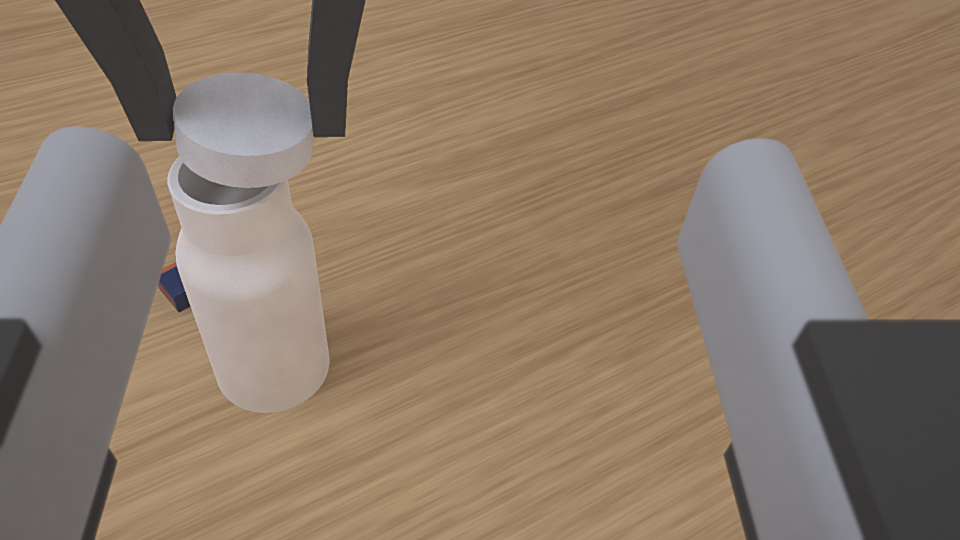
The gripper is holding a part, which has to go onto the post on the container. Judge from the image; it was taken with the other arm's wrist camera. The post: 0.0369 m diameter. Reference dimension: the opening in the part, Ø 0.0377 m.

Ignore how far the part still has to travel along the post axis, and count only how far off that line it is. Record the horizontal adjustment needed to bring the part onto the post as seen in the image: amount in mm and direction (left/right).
7 mm left
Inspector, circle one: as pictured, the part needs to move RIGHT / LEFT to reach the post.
Left
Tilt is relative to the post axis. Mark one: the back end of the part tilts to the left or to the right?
right
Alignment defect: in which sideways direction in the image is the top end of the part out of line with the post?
Right
